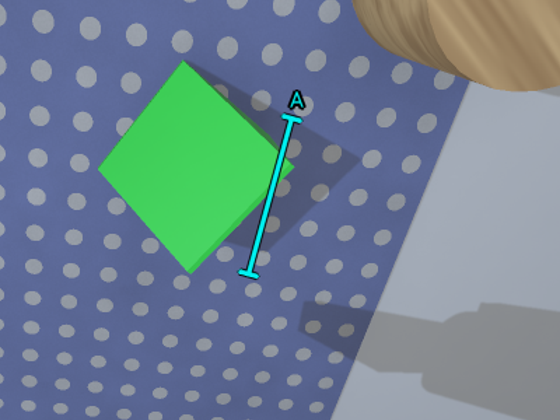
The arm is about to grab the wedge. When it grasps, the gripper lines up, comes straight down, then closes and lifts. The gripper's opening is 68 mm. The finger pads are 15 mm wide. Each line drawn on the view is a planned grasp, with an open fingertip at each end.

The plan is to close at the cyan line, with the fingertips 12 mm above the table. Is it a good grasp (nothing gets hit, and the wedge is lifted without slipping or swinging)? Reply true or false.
false
